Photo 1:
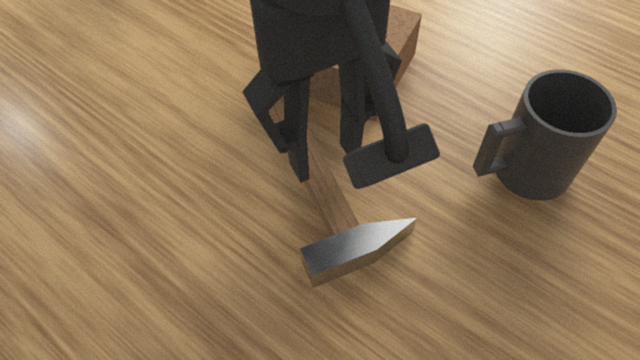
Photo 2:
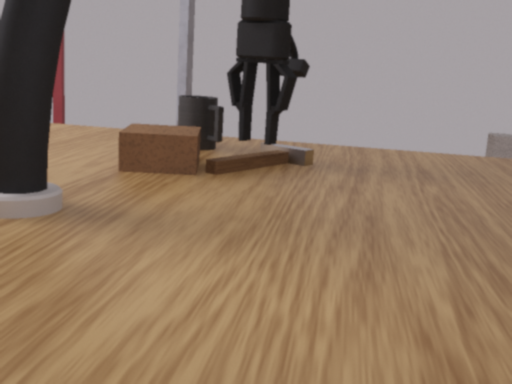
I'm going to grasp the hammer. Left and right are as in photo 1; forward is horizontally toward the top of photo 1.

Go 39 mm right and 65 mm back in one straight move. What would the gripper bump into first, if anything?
Nothing
